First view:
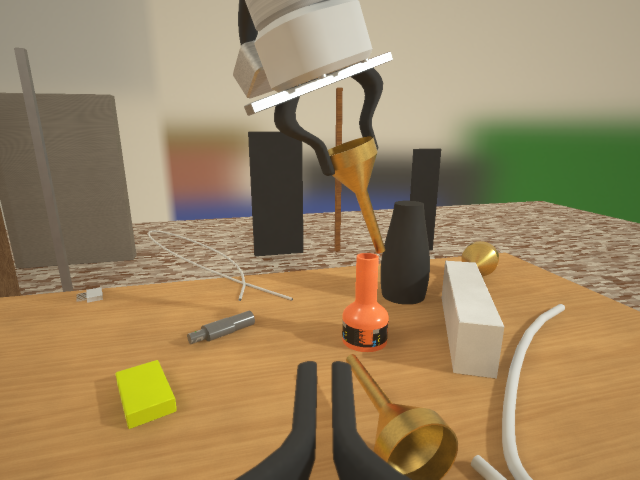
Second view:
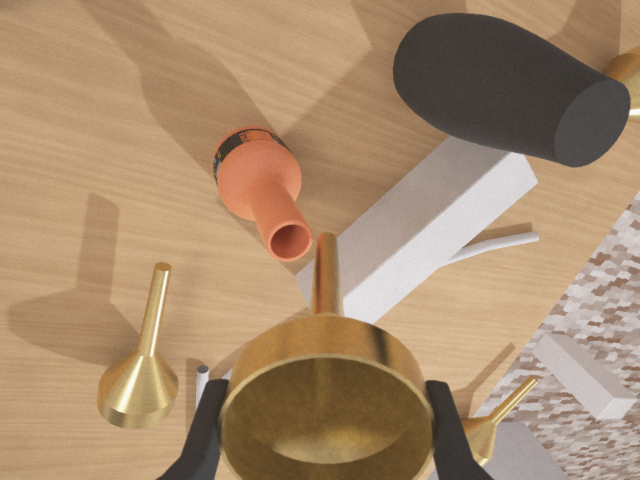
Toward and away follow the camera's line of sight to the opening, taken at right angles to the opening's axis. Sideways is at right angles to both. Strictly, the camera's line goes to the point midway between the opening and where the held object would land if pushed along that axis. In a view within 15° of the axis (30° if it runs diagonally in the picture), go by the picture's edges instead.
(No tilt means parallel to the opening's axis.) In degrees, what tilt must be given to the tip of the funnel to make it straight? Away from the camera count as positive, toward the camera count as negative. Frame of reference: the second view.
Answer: -15°

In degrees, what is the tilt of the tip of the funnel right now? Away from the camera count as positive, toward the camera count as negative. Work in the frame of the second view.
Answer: +15°

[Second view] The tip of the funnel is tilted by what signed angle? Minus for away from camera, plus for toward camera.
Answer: -15°

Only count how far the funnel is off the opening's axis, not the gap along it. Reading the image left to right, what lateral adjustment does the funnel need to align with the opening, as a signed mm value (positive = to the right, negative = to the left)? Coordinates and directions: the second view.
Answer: -11 mm

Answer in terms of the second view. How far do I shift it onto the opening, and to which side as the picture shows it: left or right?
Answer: 11 mm to the left

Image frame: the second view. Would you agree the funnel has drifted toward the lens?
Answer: No

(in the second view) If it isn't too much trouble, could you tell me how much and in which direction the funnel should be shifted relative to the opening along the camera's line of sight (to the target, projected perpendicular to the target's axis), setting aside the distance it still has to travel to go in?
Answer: 6 mm toward the camera

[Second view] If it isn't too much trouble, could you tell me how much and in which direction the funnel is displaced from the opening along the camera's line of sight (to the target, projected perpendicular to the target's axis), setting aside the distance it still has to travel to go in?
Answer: 6 mm away from the camera

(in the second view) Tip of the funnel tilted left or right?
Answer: Right

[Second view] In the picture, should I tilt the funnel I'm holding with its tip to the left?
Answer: Yes
